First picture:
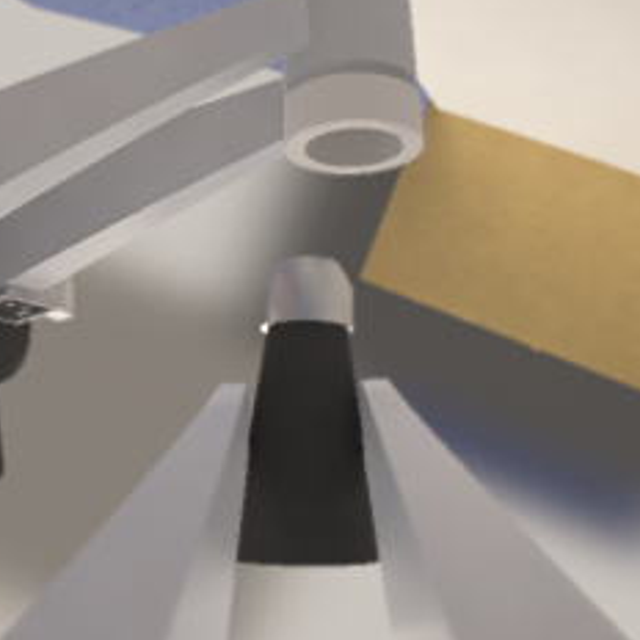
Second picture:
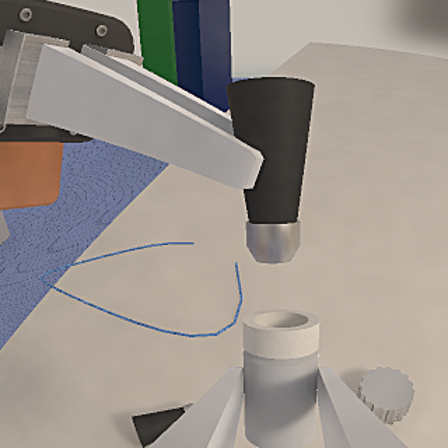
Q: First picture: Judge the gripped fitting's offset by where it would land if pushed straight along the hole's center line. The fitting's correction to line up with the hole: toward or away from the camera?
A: Toward
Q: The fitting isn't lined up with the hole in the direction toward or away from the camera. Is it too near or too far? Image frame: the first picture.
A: Too far
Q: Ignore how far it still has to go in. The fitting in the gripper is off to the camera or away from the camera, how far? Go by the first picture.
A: Away from the camera, 1.8 mm.
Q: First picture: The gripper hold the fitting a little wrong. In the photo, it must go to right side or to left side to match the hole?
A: Right side
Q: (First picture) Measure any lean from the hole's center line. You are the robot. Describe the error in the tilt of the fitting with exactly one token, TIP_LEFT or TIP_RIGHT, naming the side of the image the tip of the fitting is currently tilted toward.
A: TIP_RIGHT
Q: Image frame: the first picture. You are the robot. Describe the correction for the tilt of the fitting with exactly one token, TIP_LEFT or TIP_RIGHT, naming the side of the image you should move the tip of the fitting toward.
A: TIP_LEFT
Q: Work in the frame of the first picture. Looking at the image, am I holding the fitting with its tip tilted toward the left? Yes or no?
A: No
